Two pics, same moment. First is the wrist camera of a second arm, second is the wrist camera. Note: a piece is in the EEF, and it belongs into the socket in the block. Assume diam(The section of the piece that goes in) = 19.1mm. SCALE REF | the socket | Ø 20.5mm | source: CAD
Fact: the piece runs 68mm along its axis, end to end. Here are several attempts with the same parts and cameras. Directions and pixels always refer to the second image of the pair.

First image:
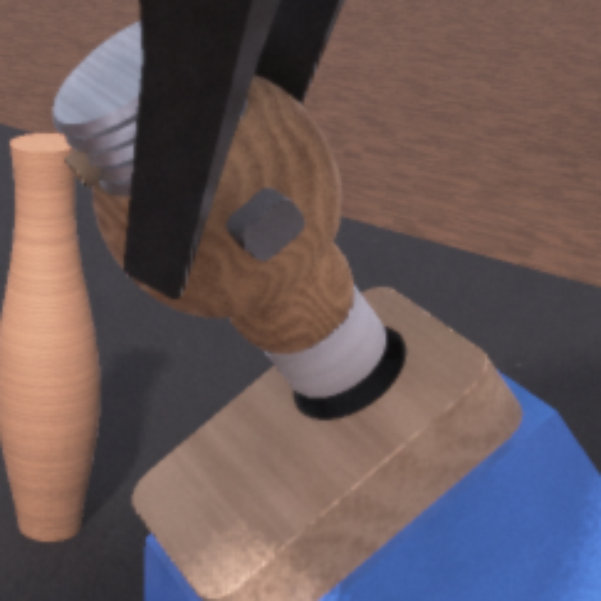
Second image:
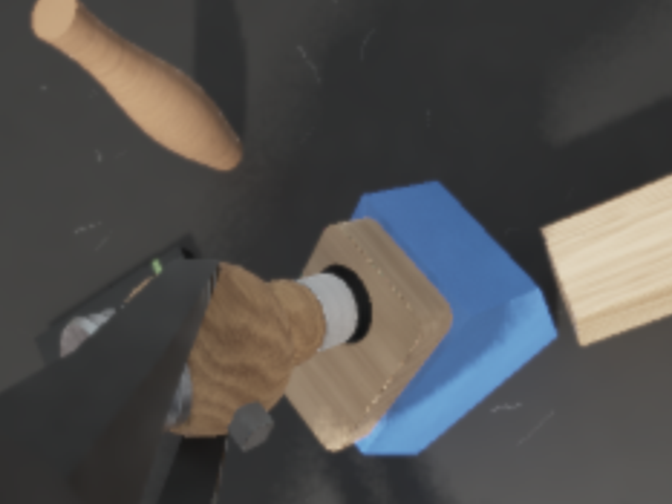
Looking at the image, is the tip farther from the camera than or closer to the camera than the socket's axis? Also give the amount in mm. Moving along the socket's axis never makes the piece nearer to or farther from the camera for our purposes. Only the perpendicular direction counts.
0 mm
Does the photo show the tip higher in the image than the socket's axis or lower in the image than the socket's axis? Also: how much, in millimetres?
0 mm
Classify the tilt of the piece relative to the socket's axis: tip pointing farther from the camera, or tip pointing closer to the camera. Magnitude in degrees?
0°
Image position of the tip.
(332, 308)
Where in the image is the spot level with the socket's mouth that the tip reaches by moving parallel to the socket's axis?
(342, 304)
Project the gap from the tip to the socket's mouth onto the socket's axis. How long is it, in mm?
4 mm

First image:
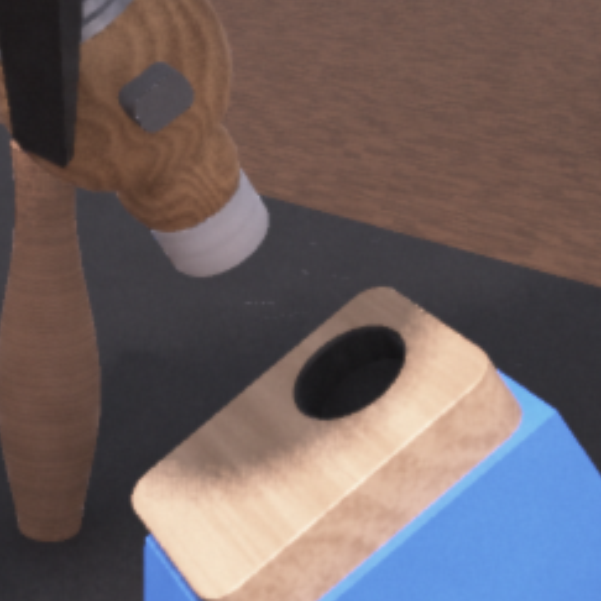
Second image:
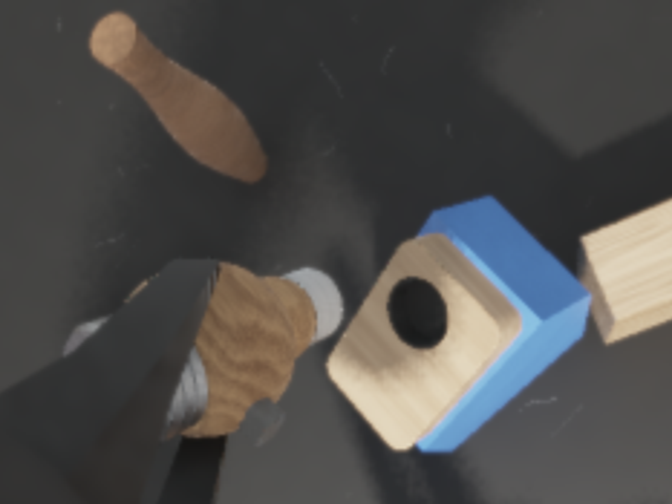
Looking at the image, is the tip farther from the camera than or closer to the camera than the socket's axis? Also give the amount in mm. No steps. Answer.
9 mm farther
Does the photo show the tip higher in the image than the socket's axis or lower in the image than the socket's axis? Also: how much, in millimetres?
13 mm higher
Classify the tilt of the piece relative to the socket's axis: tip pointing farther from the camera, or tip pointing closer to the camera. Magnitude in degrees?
4° farther
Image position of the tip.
(315, 302)
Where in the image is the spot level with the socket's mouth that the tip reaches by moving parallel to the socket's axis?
(378, 279)
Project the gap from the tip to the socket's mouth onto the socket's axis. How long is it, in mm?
27 mm

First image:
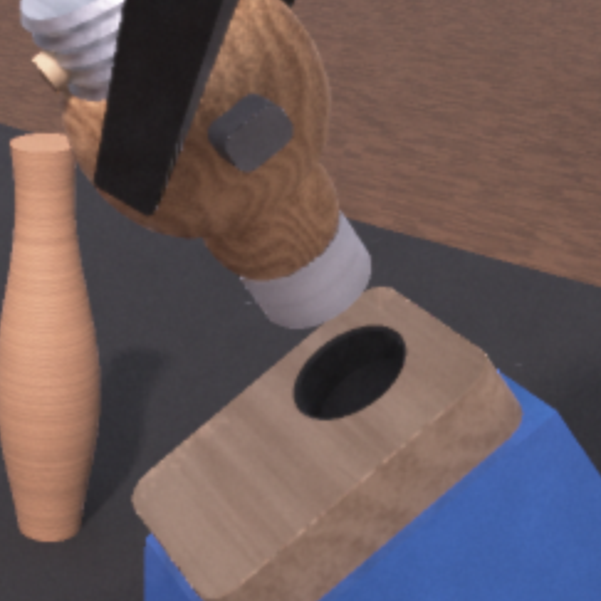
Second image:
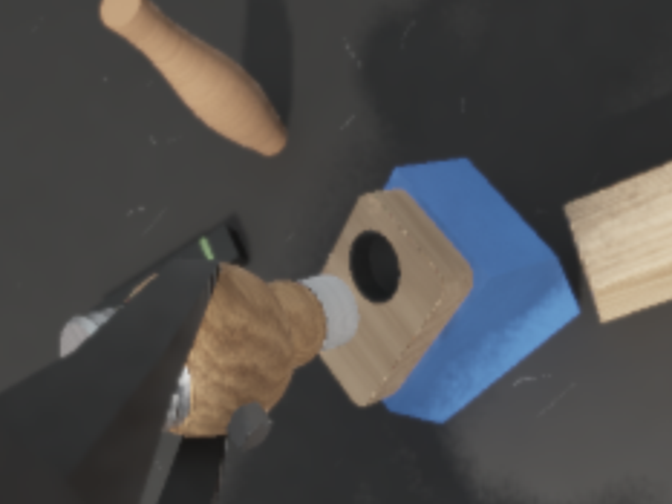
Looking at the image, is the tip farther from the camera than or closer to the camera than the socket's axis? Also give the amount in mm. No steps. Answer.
9 mm closer
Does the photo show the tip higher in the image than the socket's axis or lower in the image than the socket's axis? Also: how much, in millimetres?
8 mm lower
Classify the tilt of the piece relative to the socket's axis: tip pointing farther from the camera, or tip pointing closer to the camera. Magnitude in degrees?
2° farther
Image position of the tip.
(334, 309)
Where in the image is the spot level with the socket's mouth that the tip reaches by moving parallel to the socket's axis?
(400, 290)
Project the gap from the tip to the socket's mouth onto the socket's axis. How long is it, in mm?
25 mm
